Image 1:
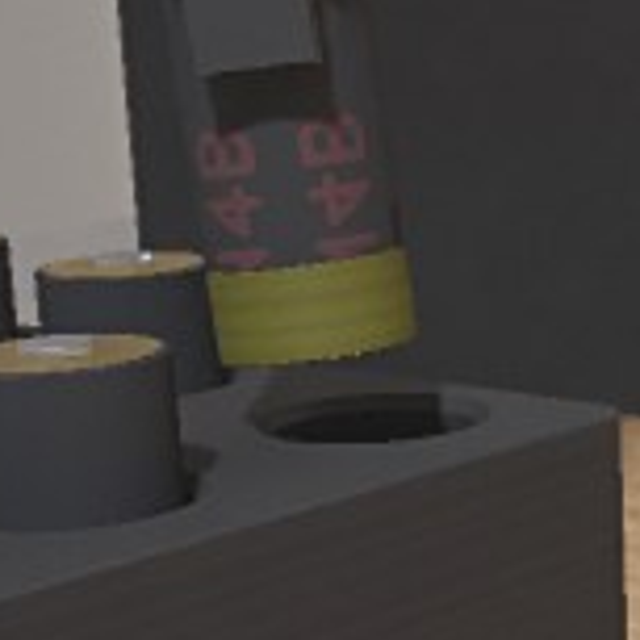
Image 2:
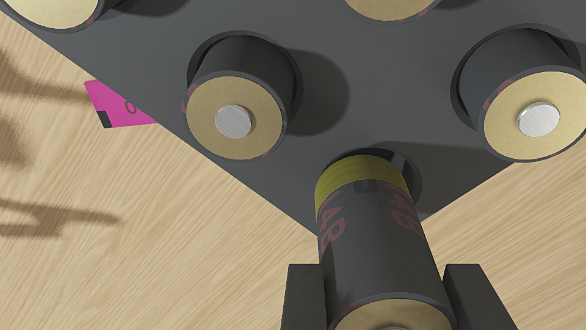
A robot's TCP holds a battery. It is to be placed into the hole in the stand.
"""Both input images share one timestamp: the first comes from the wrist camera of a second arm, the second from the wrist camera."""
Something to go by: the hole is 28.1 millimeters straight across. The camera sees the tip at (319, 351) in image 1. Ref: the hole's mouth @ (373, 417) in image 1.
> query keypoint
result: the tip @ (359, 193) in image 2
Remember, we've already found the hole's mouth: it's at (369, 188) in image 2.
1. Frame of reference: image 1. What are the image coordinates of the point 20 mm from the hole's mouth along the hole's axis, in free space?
(364, 270)

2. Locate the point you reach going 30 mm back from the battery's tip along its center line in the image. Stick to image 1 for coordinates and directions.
(284, 122)

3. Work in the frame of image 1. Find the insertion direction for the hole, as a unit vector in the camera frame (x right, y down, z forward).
[0.03, 0.97, 0.26]

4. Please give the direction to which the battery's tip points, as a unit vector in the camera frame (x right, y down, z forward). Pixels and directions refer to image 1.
[0.13, 0.97, 0.20]

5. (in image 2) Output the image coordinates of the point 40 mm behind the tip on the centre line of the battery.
(382, 301)

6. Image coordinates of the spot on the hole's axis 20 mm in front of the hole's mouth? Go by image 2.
(374, 234)

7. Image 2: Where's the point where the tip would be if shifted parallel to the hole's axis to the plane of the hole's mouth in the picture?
(358, 171)

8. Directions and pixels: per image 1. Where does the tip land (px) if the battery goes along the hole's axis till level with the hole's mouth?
(325, 425)

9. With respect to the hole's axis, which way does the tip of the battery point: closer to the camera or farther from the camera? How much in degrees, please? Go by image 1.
closer, 4 deg

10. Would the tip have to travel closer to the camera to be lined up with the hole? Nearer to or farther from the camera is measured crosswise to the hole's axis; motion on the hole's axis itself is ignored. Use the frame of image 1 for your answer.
no

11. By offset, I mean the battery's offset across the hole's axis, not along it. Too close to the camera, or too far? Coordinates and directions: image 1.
Too close.

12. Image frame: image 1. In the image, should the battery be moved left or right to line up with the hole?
Right

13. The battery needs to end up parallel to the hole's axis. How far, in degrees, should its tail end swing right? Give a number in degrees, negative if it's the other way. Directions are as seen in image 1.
5

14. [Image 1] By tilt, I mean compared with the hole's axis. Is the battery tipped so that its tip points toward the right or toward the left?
Its tip points toward the right.
